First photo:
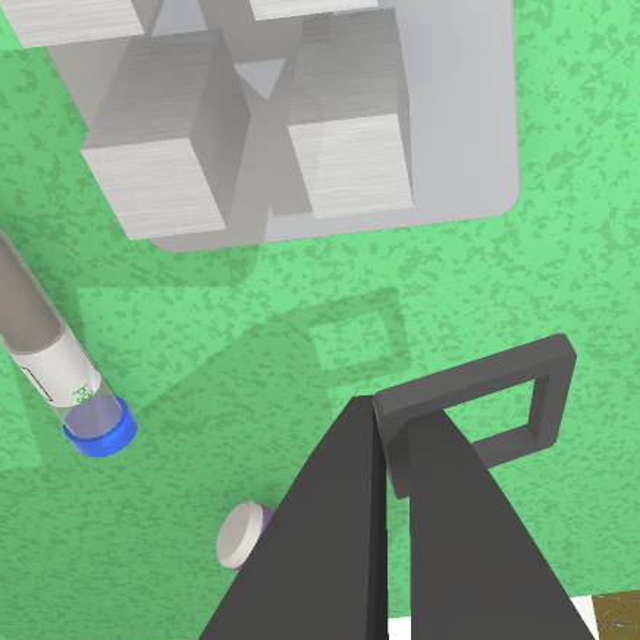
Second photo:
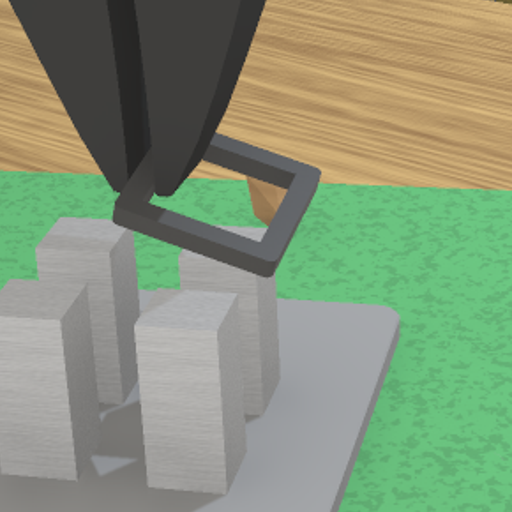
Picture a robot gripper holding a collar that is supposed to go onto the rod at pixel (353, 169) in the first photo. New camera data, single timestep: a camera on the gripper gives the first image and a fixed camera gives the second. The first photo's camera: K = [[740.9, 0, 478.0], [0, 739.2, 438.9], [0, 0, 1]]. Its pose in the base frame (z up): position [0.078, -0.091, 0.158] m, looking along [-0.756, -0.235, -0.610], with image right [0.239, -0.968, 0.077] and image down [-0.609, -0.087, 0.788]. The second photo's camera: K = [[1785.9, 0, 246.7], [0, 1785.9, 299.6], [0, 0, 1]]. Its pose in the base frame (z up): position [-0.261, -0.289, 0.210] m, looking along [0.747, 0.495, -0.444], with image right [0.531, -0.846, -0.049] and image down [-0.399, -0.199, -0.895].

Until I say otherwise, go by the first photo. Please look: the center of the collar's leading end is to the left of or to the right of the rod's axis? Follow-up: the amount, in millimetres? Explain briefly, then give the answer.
Leading end at (470, 412), rod at (353, 169)
Gap along the axis ≈ 35.0 mm
Pushed straight on, it lands at (457, 274)
Its miss has a component of 99.6 px right
Scale that way ≈ 5.56 px/mm
Offset = 99.6 / 5.56 = 17.9 mm
=> Right, 17.9 mm
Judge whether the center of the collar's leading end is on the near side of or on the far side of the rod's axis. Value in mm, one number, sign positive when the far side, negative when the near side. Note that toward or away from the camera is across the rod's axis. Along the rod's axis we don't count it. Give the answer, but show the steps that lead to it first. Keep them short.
The first photo: leading end at (470, 412), rod at (353, 169)
The second photo: leading end at (217, 204), rod at (186, 309)
Let g be the gap along the axis, d the offset away from the first photo's camera, and s the offset to the right in the first photo
s ≈ 17.9 mm
In the first photo it looks 35.7 mm out along the axis: 0.53 g + 0.84 d - 0.11 s = 35.7
In the second photo it looks 18.8 mm out along the axis: 0.89 g - 0.41 d - 0.18 s = 18.8
Solving: g = 35.2 mm, d = 22.6 mm
=> 22.6
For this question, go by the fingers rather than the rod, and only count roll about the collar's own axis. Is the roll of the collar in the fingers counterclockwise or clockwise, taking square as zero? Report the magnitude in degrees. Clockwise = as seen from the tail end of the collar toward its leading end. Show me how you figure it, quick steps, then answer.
Across its leading end, its midline runs from (380, 442) to (555, 383)
Square in the fingers, that would run from (381, 443) to (555, 382)
So it's rolled about 2° clockwise
=> Clockwise, 2 deg
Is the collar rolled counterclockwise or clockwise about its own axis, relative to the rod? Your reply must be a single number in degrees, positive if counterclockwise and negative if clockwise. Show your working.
Across its leading end, its midline runs from (380, 442) to (555, 383)
Matched to the rod, that would run from (381, 444) to (555, 380)
So it's rolled about 3° clockwise
=> -3
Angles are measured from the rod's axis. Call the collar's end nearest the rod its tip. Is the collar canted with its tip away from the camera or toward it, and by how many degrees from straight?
Tip toward the camera, 10°
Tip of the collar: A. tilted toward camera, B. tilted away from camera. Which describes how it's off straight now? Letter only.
A
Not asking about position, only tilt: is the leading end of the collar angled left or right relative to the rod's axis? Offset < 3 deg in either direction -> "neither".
Left
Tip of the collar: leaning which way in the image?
Left
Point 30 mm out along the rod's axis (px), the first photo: (348, 287)
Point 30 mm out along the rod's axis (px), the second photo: (177, 174)
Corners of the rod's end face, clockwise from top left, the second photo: (157, 288), (237, 293), (216, 331), (133, 325)
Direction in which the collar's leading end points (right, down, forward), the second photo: [-0.18, 0.74, 0.65]
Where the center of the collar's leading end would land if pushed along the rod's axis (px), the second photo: (227, 371)
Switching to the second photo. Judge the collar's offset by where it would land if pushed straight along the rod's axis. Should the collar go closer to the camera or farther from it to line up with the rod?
Farther
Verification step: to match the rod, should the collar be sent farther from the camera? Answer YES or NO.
YES
